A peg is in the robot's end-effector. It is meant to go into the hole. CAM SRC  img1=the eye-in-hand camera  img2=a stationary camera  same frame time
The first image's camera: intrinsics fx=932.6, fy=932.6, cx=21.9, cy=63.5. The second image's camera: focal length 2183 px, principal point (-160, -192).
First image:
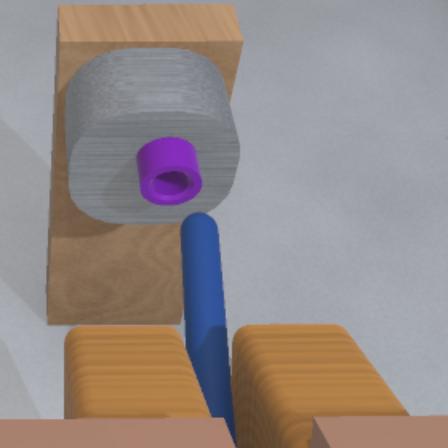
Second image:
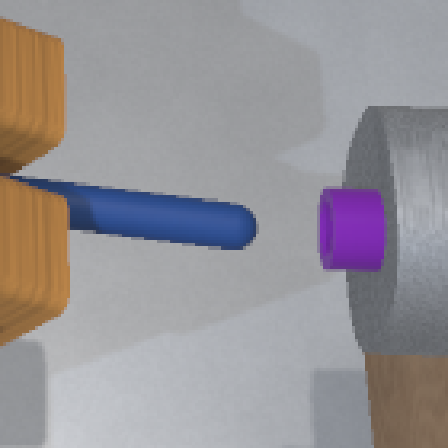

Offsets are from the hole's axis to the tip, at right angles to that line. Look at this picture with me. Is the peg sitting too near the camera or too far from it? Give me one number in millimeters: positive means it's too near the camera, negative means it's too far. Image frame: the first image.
+3 mm
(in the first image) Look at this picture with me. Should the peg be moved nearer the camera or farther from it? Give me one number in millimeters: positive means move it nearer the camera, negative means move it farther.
-3 mm
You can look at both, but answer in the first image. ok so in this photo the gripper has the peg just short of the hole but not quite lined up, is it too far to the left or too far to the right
too far to the right
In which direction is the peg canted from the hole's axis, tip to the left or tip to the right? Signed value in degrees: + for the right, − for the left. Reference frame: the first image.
6
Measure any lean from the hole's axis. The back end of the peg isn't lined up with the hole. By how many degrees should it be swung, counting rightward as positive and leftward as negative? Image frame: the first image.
+6°
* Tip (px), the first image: (198, 216)
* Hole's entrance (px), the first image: (171, 186)
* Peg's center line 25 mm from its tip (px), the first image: (209, 392)
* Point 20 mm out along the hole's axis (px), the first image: (191, 309)
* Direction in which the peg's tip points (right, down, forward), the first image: [0.08, -0.68, 0.73]
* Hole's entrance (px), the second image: (325, 228)
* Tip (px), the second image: (256, 229)
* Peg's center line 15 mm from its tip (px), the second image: (115, 211)
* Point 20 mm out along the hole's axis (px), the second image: (140, 221)
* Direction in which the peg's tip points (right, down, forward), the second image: [0.99, 0.11, -0.08]
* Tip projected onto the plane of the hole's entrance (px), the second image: (334, 232)
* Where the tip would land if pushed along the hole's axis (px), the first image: (189, 169)
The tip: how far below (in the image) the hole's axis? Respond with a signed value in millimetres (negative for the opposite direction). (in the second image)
0
